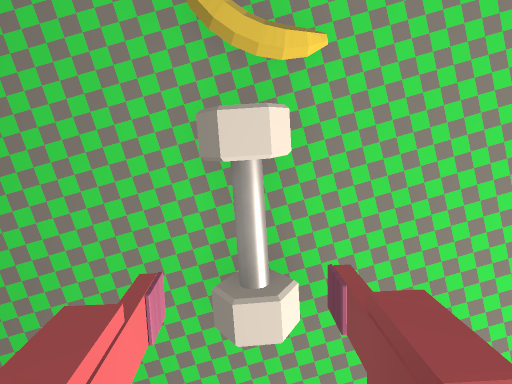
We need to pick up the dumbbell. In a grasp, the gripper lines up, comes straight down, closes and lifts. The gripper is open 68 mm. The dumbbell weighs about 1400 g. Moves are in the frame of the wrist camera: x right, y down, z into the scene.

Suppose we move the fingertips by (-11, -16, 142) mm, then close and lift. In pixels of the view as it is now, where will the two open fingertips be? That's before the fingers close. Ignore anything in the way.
(193, 224) and (279, 220)

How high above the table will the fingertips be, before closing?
24 mm

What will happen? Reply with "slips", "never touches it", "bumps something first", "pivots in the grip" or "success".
success

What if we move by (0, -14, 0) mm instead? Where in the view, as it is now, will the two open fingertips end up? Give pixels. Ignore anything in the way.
(164, 259) and (327, 251)

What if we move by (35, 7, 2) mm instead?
(249, 309) and (408, 301)

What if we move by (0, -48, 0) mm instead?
(164, 178) and (327, 172)

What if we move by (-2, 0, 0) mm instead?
(158, 293) and (321, 285)
